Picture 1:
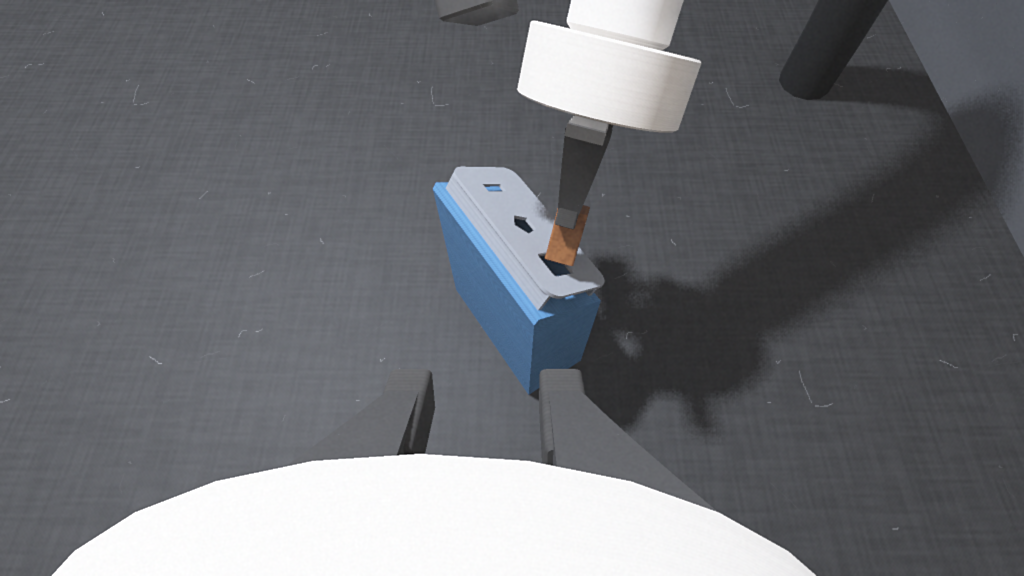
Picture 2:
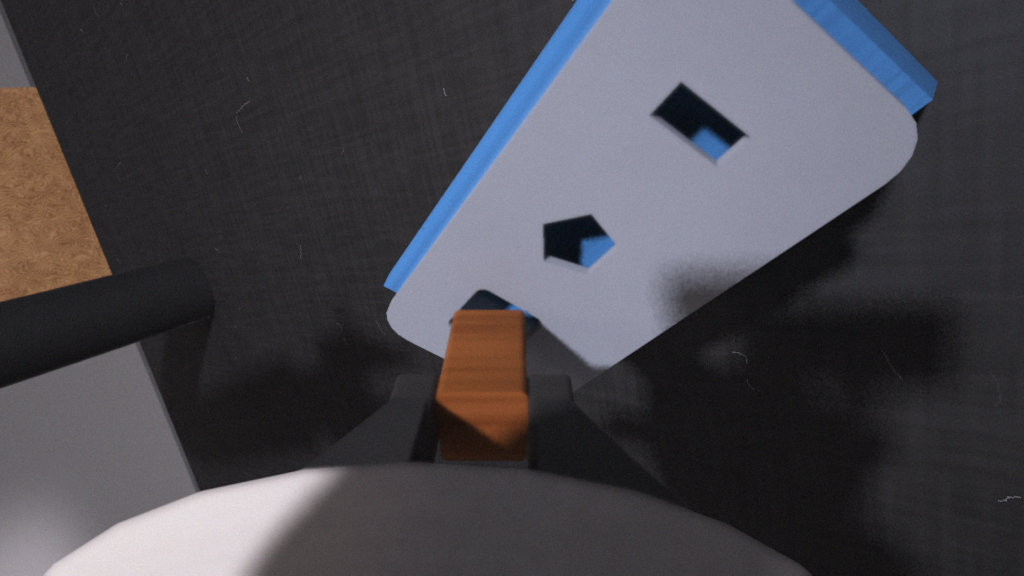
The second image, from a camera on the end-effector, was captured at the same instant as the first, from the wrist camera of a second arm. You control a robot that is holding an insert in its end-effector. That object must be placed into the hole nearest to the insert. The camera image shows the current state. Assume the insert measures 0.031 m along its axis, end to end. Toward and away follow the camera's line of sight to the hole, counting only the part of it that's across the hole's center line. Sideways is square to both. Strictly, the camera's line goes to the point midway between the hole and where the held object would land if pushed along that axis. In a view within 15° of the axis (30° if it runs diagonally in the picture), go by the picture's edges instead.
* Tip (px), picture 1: (560, 257)
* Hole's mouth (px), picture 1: (556, 263)
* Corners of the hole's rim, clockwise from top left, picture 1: (537, 254), (556, 251), (574, 272), (555, 276)
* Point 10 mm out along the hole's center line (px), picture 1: (564, 251)
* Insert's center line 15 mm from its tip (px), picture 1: (567, 233)
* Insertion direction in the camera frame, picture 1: [-0.46, 0.65, 0.60]
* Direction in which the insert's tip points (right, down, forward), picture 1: [-0.21, 0.86, 0.46]
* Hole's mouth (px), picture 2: (494, 324)
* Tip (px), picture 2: (490, 340)
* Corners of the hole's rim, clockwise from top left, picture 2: (481, 288), (543, 323), (505, 355), (447, 325)
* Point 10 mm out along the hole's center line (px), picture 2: (486, 355)
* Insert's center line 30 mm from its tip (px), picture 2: (483, 423)
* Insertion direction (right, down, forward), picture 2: [0.16, -0.70, 0.69]
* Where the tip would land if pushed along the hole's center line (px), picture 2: (494, 324)
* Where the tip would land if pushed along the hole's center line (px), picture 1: (556, 263)
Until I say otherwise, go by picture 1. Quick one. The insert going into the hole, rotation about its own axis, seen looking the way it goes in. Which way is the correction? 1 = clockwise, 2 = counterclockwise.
1
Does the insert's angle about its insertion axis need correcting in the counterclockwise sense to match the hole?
No.
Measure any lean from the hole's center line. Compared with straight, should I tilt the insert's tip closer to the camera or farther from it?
Farther from the camera.
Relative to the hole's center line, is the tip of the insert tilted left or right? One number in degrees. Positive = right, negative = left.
20
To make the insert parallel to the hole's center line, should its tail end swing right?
Yes
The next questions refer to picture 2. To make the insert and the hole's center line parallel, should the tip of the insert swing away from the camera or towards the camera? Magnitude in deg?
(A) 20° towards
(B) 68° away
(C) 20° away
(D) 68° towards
A
